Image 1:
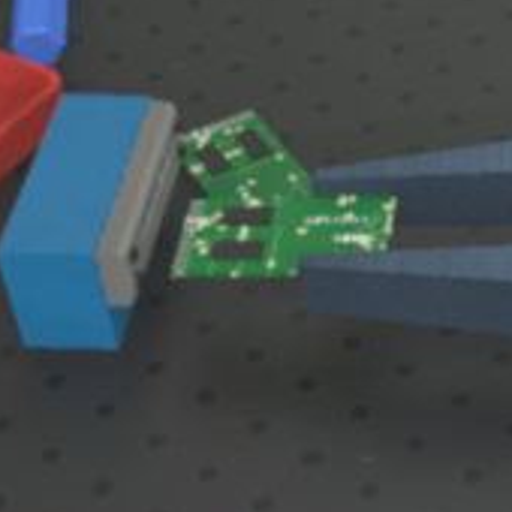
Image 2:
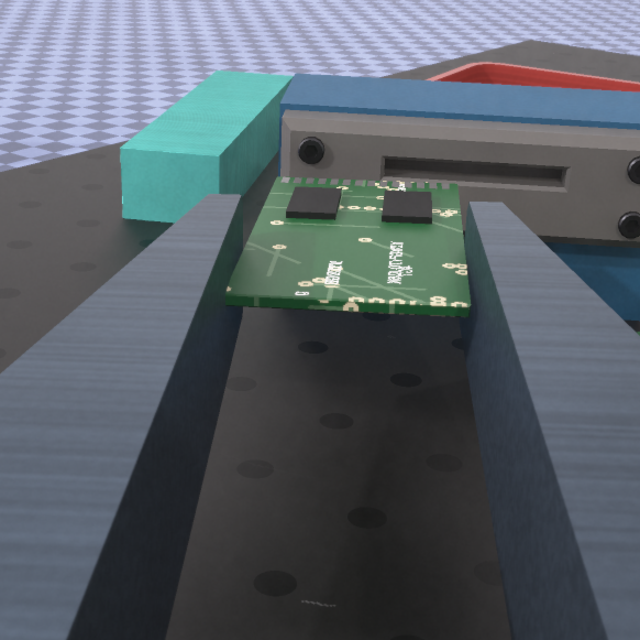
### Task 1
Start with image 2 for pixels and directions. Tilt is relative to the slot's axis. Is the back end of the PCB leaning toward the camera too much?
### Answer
Yes
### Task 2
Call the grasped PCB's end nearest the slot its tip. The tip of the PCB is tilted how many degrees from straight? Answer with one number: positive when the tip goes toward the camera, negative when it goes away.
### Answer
-2°
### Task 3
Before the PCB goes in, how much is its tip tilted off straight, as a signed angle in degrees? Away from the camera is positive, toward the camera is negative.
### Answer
+2°
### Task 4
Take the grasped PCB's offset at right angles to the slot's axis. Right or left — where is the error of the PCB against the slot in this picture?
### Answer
Left
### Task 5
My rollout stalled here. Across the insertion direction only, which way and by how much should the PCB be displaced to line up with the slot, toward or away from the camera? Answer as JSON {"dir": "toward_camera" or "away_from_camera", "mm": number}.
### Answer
{"dir": "away_from_camera", "mm": 1}
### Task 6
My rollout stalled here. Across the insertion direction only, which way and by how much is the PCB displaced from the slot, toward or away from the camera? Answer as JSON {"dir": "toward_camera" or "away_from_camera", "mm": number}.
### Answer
{"dir": "toward_camera", "mm": 1}
